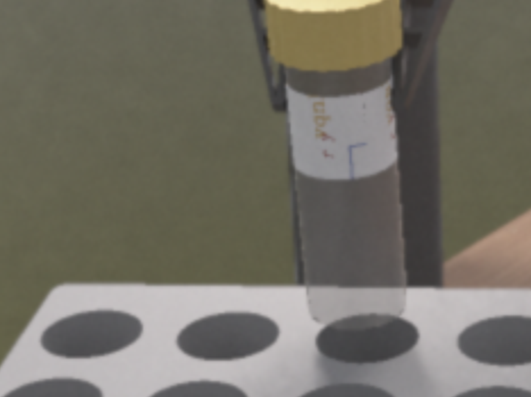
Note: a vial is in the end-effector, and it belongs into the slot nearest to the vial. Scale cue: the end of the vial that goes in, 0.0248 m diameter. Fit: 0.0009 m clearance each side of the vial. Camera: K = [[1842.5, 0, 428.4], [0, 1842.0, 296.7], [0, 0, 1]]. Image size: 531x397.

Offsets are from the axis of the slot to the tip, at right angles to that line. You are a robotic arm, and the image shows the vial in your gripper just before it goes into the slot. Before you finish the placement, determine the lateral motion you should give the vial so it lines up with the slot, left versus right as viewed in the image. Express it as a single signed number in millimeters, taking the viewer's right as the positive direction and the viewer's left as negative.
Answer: +1.8 mm
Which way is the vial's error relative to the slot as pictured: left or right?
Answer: Left
